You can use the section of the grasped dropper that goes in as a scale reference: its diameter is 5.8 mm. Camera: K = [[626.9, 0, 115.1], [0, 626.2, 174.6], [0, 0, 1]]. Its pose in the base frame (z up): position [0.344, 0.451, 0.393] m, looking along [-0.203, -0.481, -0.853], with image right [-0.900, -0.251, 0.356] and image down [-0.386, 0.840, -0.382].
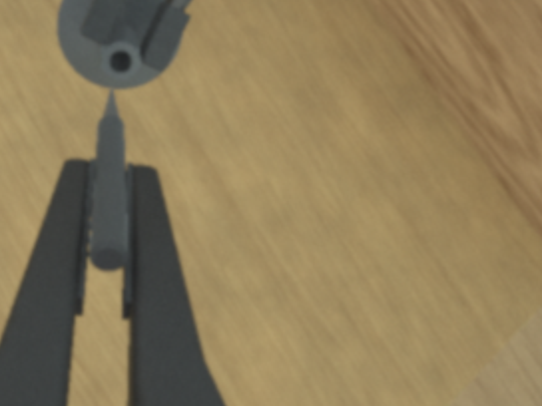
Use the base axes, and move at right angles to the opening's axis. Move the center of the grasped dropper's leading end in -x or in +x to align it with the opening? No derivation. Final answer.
-x

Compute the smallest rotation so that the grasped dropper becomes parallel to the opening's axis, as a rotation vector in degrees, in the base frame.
[1, 0, -1]

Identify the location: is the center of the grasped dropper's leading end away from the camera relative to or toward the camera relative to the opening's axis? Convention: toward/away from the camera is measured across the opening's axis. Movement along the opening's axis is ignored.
toward

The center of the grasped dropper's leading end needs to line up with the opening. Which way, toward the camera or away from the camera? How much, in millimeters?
away, 2 mm

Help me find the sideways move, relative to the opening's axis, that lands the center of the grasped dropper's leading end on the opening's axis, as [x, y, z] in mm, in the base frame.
[-3.5, 0.2, -0.3]

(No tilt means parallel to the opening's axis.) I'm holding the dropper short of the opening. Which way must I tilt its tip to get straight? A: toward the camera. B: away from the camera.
B

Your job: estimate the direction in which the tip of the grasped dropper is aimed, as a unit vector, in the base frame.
[0.01, -0.83, -0.55]

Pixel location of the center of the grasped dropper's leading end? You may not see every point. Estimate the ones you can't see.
(111, 91)

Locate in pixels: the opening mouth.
(120, 61)

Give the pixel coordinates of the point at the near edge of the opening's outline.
(120, 50)

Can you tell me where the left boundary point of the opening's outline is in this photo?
(108, 61)

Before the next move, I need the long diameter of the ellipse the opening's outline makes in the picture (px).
23 px

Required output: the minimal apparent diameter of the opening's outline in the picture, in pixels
22 px

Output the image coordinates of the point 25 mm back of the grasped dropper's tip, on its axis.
(110, 126)

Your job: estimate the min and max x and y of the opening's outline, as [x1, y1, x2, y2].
[109, 50, 132, 73]

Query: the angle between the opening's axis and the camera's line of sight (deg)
18 degrees

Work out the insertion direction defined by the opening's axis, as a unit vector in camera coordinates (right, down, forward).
[0.00, -0.47, 0.88]

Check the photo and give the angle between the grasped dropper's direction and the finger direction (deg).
12 degrees

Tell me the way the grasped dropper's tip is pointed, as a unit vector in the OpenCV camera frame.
[0.00, -0.49, 0.87]

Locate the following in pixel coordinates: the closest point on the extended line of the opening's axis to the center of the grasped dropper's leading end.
(121, 96)

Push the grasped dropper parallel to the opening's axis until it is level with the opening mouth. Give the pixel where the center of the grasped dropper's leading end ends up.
(112, 56)
